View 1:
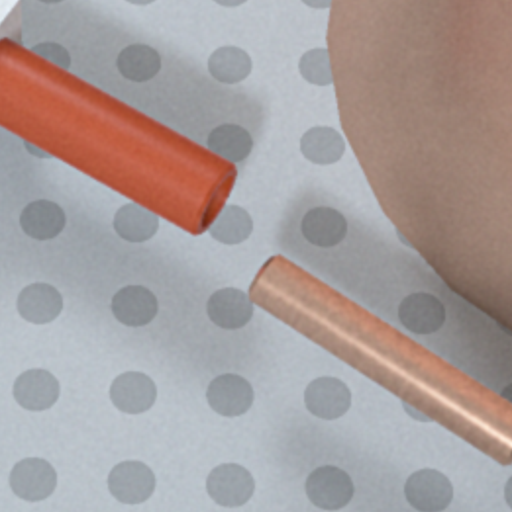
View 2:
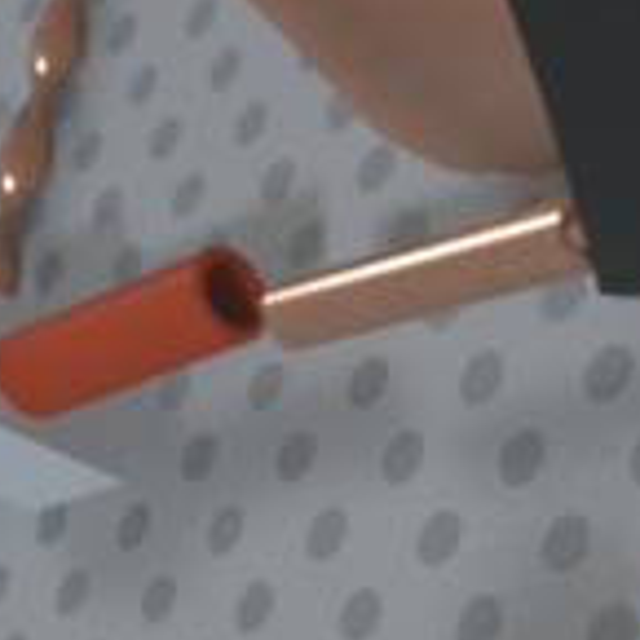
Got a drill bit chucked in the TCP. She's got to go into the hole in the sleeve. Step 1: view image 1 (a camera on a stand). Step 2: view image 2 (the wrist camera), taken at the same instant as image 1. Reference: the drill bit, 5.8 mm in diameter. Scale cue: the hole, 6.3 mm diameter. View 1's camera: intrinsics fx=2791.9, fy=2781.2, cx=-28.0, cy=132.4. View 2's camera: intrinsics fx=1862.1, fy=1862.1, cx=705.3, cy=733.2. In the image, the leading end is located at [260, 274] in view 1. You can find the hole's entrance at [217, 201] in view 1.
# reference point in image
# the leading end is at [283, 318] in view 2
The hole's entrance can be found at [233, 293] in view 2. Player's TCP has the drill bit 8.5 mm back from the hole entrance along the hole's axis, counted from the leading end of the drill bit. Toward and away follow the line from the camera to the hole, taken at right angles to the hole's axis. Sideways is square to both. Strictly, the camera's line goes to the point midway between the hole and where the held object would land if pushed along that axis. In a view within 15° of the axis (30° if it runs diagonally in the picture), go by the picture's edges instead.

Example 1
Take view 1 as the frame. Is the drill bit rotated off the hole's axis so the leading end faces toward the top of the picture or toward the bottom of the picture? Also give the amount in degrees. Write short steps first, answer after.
Leading end at [260, 274]
20 mm back along its center line: [425, 381]
If it were straight, that would be at [430, 371]
The difference has a component of 11.7 px toward the bottom of the picture
At about 9.88 px/mm, that's 11.7 / 9.88 = 1.2 mm
Its tail end leans asin(1.2 / 20) = 3° that way, so its leading end points toward the top of the picture
Answer: 3° up
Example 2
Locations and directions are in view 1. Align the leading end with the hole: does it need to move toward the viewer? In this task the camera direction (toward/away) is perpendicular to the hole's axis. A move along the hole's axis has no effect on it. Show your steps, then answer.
View 1: leading end at [260, 274], hole at [217, 201]
View 2: leading end at [283, 318], hole at [233, 293]
Let g be the gap along the axis, d the offset away from view 1's camera, and s the offset downward in view 1
s ≈ 4.4 mm
In view 1 it looks 7.5 mm out along the axis: 0.98 g + 0.22 d = 7.5
In view 2 it looks 2.9 mm out along the axis: 0.71 g + 0.67 d - 0.19 s = 2.9
Solving: g = 8.4 mm, d = -3.3 mm
Answer: no
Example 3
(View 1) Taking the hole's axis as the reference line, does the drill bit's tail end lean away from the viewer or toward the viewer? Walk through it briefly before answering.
If it were straight, the drill bit would be seen about 79° from end-on
It's seen about 81° from end-on
Its tail end leans 81 - 79 = 2° away from the viewer, so its leading end points toward the viewer
Answer: away
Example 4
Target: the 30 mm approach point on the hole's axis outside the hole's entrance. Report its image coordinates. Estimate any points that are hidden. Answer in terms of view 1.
[468, 342]
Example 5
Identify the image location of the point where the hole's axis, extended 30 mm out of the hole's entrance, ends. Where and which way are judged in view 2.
[489, 191]
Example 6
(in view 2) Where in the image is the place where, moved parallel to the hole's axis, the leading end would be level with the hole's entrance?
[215, 343]
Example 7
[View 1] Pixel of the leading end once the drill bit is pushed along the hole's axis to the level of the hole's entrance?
[190, 234]
